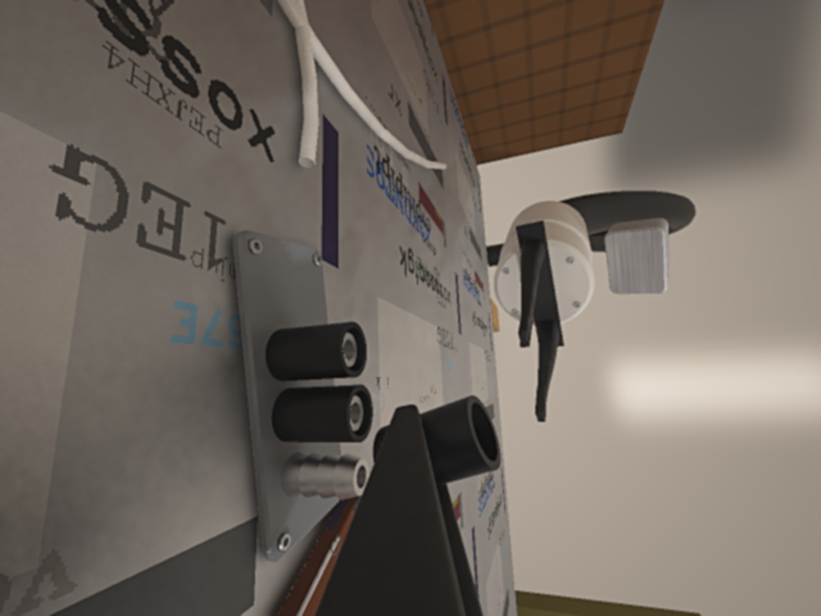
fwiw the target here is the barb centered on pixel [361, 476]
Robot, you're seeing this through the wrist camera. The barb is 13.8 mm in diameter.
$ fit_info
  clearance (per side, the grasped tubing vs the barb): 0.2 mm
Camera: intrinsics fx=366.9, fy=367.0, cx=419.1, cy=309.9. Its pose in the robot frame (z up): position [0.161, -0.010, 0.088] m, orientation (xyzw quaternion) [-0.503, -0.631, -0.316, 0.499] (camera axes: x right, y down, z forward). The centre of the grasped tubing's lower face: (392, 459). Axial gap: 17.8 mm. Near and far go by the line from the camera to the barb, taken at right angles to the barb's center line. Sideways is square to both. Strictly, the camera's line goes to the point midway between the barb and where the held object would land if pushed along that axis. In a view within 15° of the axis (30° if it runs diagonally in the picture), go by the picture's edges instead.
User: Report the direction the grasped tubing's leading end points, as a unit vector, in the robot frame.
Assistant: [0.27, 0.16, -0.95]

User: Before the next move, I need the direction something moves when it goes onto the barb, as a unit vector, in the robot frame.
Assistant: [0.00, 0.00, -1.00]

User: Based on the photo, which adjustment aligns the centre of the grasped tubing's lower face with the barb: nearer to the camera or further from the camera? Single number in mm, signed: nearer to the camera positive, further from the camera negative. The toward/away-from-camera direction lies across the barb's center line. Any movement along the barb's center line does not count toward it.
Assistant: -17.8

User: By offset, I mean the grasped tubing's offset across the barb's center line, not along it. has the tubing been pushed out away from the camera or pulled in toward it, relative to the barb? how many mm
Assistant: pulled in toward the camera, 17.8 mm

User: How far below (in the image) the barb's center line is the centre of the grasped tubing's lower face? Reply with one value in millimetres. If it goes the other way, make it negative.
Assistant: -4.8

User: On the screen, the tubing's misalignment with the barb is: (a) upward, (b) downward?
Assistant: (a) upward

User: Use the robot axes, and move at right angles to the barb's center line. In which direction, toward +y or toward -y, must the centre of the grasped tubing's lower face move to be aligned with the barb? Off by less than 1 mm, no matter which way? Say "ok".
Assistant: +y

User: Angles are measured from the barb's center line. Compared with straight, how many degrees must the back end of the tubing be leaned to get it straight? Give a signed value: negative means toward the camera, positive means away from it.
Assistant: +11°

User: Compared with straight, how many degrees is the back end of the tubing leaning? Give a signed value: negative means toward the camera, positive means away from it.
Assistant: -11°

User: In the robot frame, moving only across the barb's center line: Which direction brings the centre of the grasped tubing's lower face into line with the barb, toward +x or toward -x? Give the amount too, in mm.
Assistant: +x, 6.5 mm

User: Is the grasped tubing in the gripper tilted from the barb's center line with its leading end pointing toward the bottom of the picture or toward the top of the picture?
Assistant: Down

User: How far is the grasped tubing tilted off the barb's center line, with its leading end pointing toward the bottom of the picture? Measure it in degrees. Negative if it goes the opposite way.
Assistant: 15

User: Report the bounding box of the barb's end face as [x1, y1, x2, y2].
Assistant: [353, 458, 369, 495]

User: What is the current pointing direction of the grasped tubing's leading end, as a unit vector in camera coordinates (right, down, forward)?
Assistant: [-0.85, 0.40, 0.35]

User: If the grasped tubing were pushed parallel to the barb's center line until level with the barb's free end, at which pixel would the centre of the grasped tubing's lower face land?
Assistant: (334, 458)
